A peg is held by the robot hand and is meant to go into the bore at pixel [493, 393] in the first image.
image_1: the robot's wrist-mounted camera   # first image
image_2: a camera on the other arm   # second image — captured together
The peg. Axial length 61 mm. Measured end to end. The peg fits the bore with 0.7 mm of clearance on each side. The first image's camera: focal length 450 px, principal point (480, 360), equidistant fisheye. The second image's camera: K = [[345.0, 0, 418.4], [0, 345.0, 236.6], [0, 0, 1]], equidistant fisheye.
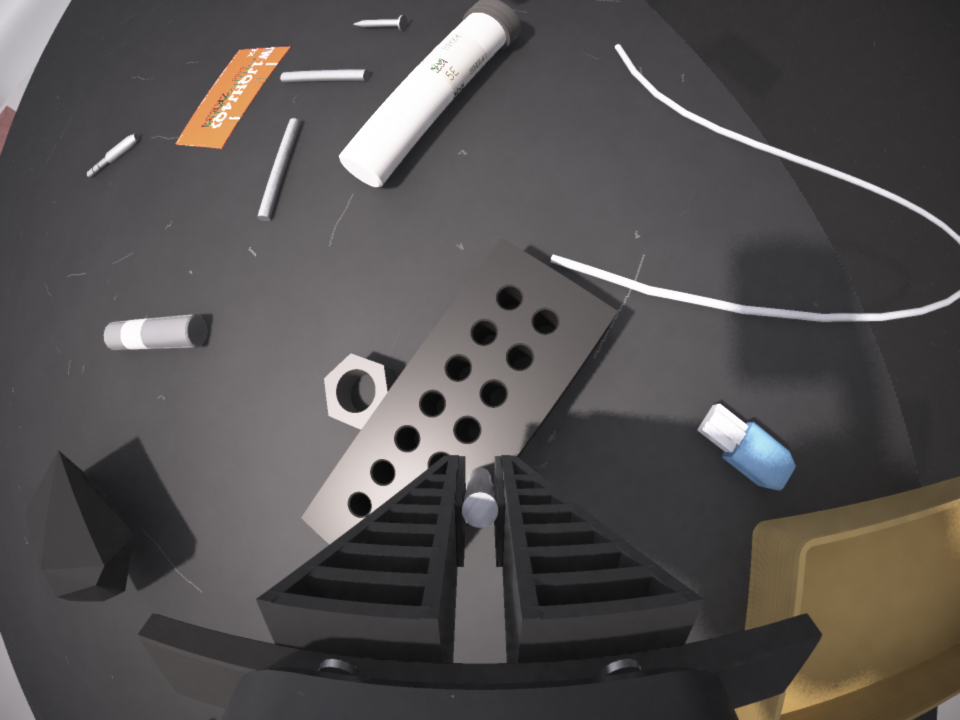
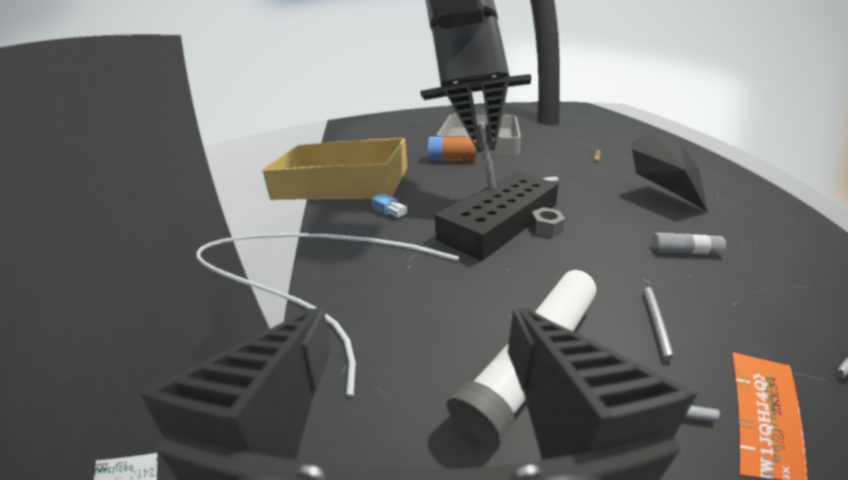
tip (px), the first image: (479, 477)
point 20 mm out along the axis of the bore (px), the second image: (487, 179)
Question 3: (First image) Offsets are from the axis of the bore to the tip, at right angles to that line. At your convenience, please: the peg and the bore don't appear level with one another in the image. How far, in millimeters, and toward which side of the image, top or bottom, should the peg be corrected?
Toward the top, 27.5 mm
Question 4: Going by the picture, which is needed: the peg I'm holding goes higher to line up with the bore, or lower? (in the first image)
higher
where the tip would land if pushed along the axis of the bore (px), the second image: (491, 188)
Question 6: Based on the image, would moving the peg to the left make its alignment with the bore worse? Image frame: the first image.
Yes
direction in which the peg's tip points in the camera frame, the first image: [0.00, 0.16, 0.99]
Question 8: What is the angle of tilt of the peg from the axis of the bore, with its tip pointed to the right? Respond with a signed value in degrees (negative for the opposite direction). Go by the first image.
-9
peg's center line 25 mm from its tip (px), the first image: (479, 487)
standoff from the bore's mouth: 0.7 mm
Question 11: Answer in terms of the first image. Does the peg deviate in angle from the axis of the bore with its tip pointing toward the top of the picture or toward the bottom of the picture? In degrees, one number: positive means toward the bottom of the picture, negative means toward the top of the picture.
-1
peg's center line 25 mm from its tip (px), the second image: (488, 162)
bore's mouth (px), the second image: (487, 201)
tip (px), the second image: (491, 187)
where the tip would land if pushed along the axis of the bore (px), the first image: (480, 477)
